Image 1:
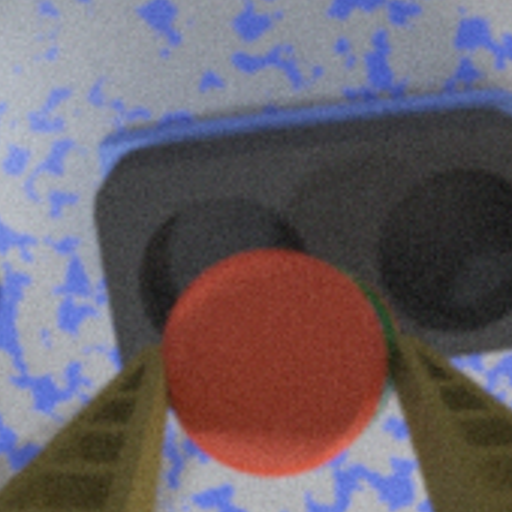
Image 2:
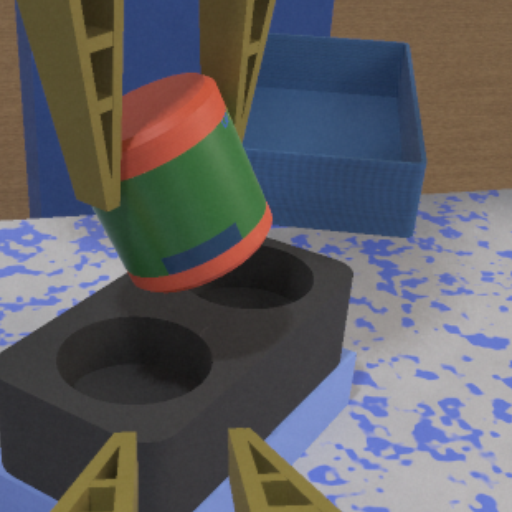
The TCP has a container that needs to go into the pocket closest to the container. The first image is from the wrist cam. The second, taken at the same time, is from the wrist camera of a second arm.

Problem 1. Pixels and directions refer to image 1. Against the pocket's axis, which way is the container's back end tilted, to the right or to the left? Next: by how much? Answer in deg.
13 deg left
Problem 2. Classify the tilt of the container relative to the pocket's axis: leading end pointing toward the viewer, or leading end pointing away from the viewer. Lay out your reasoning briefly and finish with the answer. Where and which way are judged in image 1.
Leading end at x=310, y=355
30 mm back along its center line: x=282, y=361
If it were straight, that would be at x=324, y=413
The difference has a component of 50.5 px toward the viewer
At about 4.56 px/mm, that's 50.5 / 4.56 = 11.1 mm
Its back end leans asin(11.1 / 30) = 22° that way, so its leading end points away from the viewer
Answer: away
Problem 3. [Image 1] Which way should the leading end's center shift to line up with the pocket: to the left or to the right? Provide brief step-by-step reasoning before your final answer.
Leading end at x=310, y=355, pocket at x=225, y=282
Gap along the axis ≈ 30.2 mm
Pushed straight in, it lands at x=299, y=311
Its miss has a component of 69.5 px to the right
Scale that way ≈ 3.87 px/mm
Offset = 69.5 / 3.87 = 18.0 mm
Answer: left
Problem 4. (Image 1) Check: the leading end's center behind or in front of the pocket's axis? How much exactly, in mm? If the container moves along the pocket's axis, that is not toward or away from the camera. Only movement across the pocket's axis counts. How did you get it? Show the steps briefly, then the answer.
Image 1: leading end at x=310, y=355, pocket at x=225, y=282
Image 2: leading end at x=203, y=250, pocket at x=134, y=357
Let g be the gap along the axis, d the offset away from image 1's camera, and s the offset to the right in image 1
s ≈ 17.9 mm
In image 1 it looks 17.0 mm out along the axis: 0.31 g + 0.94 d - 0.12 s = 17.0
In image 2 it looks 29.6 mm out along the axis: 0.83 g - 0.34 d + 0.45 s = 29.6
Solving: g = 30.2 mm, d = 10.4 mm
Answer: 10.4 mm behind
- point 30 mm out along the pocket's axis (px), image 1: x=226, y=323
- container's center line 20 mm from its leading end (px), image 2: x=173, y=189
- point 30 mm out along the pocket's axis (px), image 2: x=134, y=265
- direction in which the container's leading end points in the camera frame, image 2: [0.41, 0.77, 0.49]
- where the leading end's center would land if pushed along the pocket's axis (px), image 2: x=198, y=341
